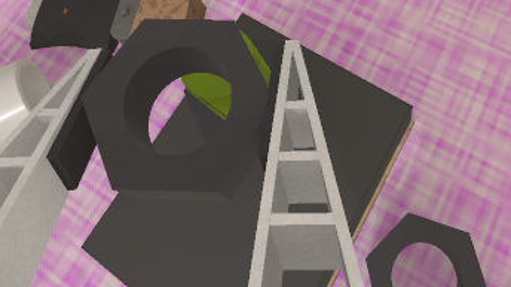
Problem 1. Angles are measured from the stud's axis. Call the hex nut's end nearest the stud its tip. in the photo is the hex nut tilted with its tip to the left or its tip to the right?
left

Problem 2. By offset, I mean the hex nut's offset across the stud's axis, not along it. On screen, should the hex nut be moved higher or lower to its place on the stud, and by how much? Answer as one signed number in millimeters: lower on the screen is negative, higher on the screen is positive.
+17.3 mm

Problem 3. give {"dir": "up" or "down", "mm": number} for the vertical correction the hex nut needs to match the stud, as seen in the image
{"dir": "up", "mm": 17.3}
